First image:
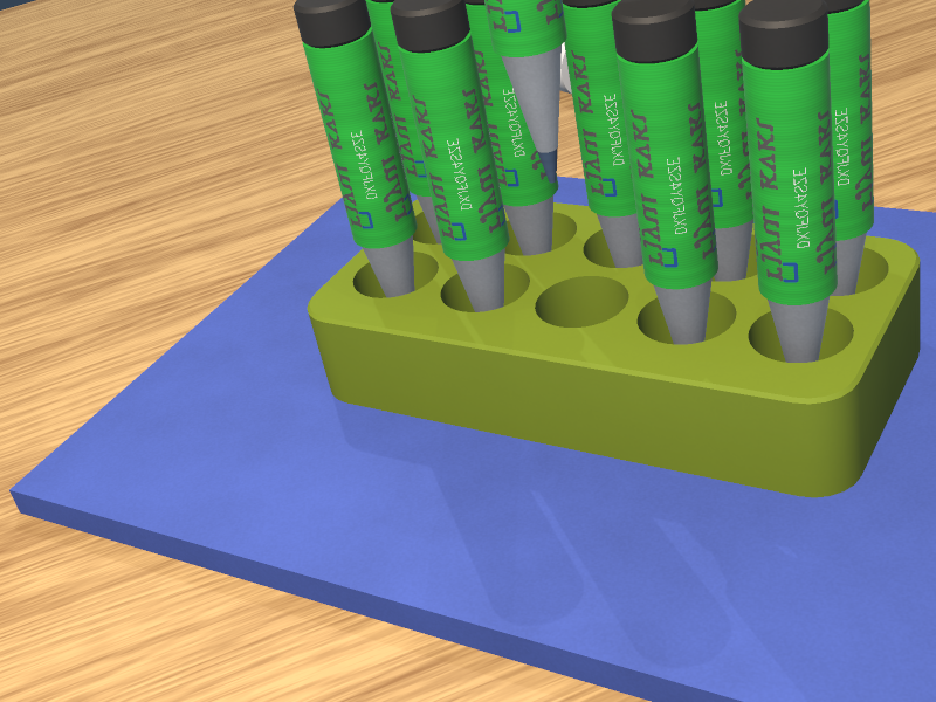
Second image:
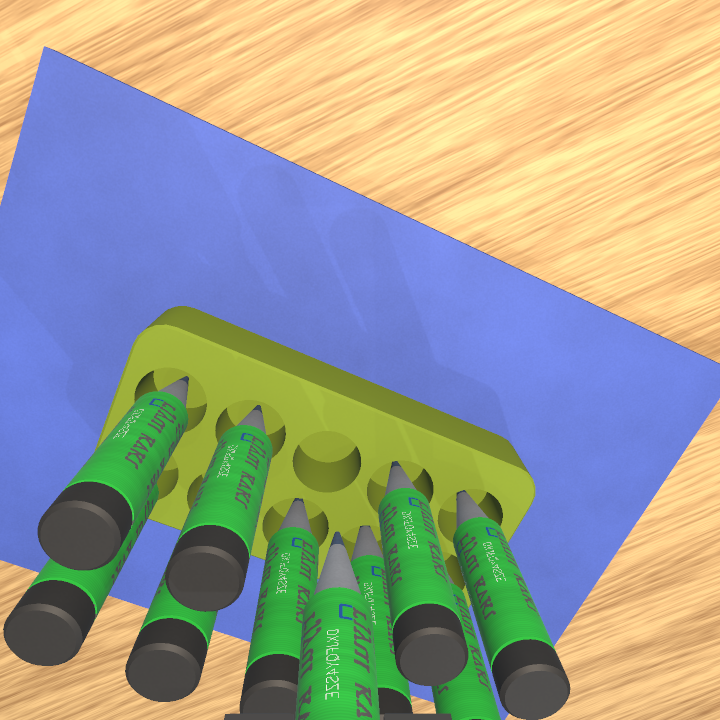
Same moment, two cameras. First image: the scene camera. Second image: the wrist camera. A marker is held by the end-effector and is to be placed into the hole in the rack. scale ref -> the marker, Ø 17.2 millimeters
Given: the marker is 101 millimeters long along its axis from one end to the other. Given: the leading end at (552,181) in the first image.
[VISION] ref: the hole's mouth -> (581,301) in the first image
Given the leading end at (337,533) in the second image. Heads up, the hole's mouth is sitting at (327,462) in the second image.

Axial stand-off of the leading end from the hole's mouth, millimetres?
29 mm
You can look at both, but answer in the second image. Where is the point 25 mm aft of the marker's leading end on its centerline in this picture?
(337,587)
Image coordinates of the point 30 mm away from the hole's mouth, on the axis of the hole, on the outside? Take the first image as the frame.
(564,195)
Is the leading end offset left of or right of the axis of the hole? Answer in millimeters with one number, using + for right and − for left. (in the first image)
-2
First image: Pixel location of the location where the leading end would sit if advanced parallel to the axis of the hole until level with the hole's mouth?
(569,283)
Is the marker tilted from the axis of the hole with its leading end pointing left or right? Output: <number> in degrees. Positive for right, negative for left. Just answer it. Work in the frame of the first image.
0.0
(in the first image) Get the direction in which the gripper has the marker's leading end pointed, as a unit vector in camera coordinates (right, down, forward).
[0.18, 0.82, 0.55]
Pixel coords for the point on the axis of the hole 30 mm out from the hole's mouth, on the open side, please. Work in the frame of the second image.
(325,508)
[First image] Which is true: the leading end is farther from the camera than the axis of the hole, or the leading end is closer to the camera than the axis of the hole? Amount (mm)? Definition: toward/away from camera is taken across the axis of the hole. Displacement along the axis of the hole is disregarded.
9 mm farther
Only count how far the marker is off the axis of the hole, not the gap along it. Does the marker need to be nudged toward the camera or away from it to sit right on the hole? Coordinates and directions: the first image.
Toward it
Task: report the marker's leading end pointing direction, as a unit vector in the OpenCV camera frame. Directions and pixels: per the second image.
[-0.04, -0.32, 0.95]
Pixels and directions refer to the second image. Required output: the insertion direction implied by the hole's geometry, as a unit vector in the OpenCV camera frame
[-0.04, -0.32, 0.95]
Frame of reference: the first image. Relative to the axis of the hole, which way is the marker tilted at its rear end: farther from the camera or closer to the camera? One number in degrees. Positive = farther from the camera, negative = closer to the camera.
0.0
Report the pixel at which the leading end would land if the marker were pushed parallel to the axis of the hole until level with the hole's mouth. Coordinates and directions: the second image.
(337,485)
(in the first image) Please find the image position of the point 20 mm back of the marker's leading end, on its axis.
(540,105)
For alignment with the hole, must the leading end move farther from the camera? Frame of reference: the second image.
no
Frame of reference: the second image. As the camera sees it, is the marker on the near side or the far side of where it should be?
the far side
